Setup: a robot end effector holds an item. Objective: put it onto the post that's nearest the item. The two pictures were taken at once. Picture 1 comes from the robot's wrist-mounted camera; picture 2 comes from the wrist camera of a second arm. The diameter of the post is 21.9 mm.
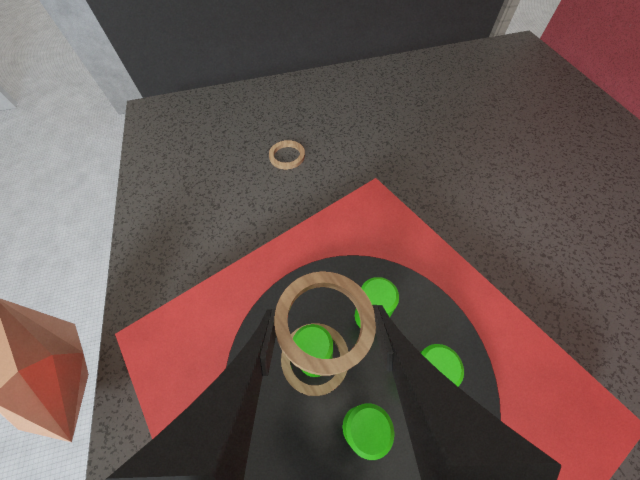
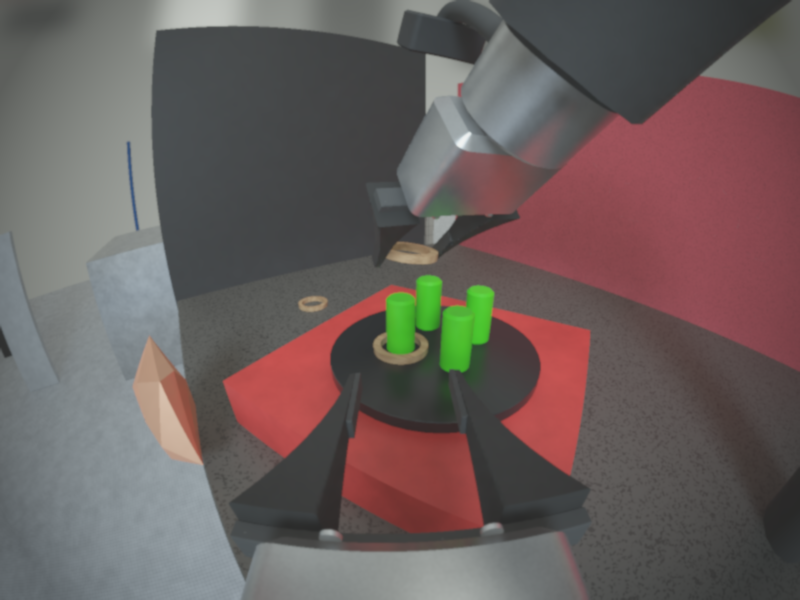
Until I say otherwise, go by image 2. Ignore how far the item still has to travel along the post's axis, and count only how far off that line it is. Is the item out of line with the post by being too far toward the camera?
No
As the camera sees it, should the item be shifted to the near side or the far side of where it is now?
the near side
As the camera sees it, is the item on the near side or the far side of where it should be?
the far side
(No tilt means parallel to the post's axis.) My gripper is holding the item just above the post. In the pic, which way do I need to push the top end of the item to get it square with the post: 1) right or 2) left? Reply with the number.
2
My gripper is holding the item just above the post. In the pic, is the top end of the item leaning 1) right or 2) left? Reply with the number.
1
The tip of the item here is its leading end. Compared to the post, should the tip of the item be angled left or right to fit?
Right.
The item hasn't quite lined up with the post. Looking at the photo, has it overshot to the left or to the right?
It has overshot to the right.
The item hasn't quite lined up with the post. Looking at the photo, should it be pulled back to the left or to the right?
It should be pulled back to the left.
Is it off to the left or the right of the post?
right
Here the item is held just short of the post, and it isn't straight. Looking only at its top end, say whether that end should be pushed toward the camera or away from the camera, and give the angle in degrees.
Toward the camera, 2.3°
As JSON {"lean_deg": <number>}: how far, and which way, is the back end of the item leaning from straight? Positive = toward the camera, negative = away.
{"lean_deg": -2.3}
